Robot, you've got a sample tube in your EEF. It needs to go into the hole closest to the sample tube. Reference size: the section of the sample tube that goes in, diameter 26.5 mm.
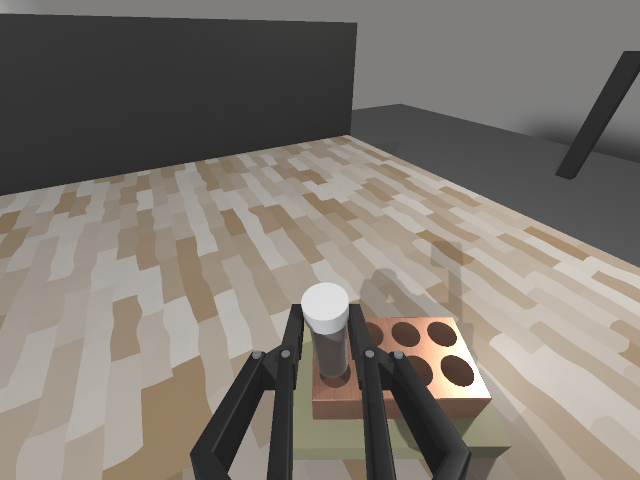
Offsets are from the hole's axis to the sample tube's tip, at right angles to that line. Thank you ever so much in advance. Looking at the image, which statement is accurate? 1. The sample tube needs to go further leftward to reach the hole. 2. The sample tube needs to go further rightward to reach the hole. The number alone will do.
2

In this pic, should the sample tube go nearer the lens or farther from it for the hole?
Nearer

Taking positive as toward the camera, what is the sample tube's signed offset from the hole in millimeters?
-3 mm

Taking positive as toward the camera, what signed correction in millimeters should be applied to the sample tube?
+3 mm

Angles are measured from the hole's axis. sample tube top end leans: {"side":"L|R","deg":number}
{"side":"L","deg":4.9}

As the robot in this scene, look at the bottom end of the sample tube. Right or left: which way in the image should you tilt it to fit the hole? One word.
left

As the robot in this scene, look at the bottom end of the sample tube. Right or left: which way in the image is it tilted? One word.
right
